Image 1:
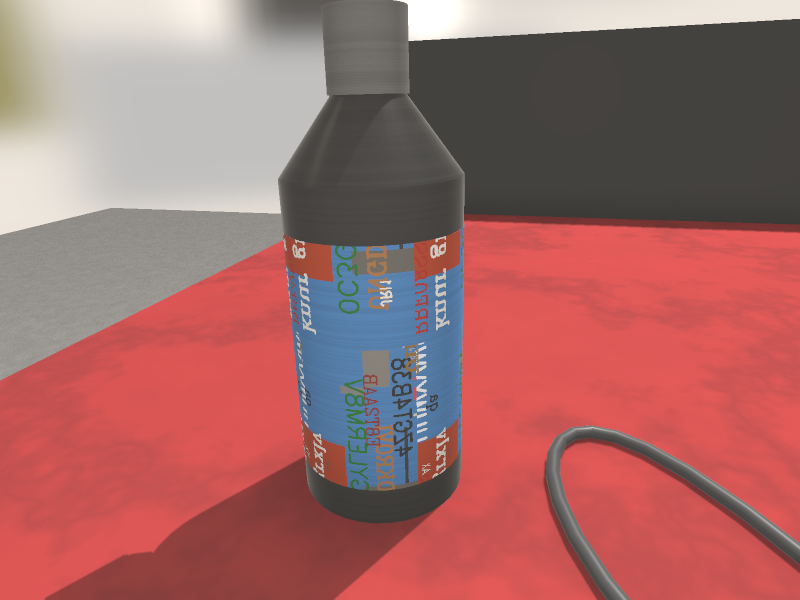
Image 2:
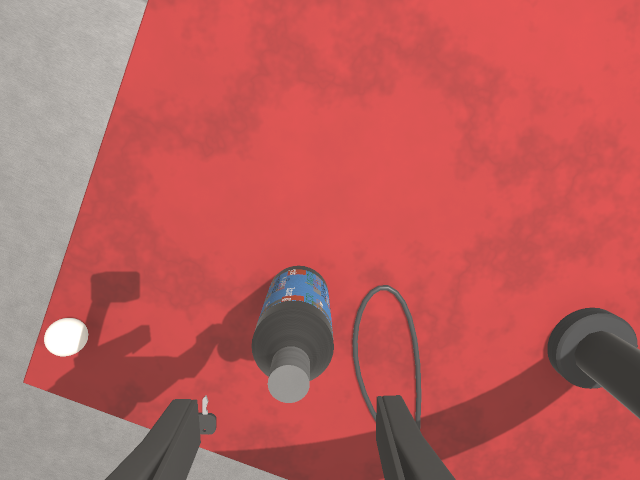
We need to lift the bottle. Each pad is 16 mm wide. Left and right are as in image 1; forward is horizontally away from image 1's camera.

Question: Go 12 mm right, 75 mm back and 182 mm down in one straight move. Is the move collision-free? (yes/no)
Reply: no
